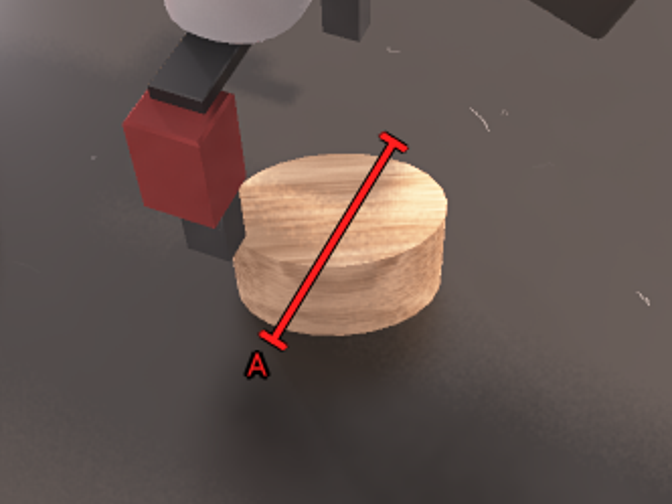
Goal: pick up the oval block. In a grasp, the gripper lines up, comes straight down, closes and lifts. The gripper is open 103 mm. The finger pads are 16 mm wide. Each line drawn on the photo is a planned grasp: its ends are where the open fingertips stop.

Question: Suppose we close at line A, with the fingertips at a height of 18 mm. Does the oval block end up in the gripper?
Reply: Yes.
